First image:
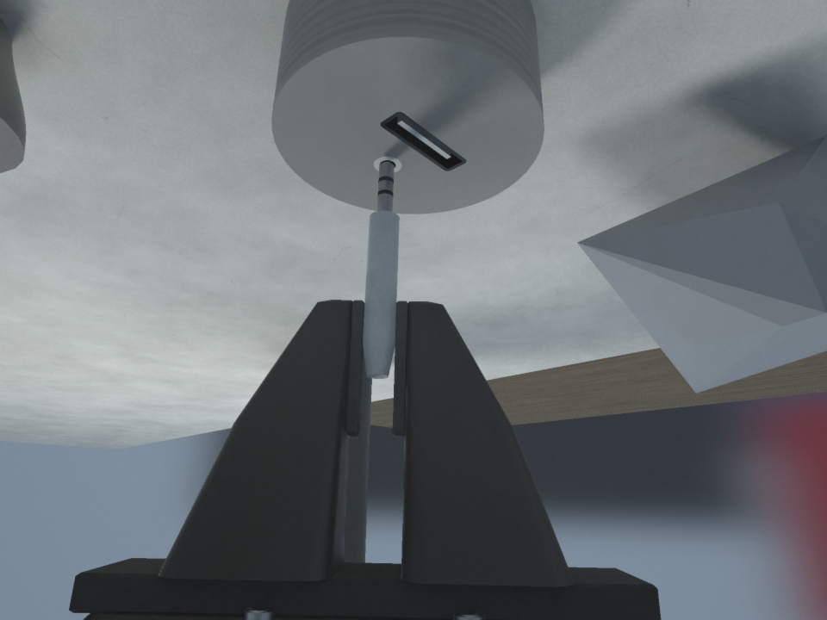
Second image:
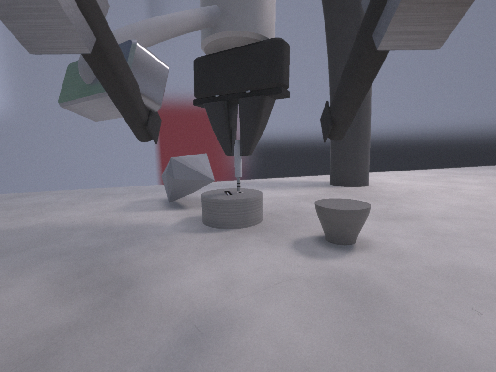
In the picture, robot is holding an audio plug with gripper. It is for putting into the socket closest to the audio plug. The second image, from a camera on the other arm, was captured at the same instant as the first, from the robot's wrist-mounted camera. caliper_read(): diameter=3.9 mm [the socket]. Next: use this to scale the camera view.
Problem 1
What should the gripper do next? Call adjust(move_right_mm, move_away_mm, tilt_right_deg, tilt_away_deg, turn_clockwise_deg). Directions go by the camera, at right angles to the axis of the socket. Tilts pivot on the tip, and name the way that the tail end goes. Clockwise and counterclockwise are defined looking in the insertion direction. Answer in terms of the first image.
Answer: adjust(0.2, 2.4, 0, 0, 0)
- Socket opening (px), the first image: (387, 164)
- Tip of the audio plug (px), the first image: (386, 165)
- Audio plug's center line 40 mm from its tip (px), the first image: (379, 329)
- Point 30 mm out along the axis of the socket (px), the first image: (382, 281)
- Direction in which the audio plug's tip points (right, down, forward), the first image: [0.02, -0.94, 0.34]
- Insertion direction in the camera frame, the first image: [0.02, -0.94, 0.34]
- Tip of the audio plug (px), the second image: (238, 191)
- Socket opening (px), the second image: (240, 192)
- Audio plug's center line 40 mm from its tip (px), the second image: (237, 150)
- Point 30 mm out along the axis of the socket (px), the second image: (239, 162)
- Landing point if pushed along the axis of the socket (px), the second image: (238, 192)
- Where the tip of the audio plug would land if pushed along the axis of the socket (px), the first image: (387, 158)
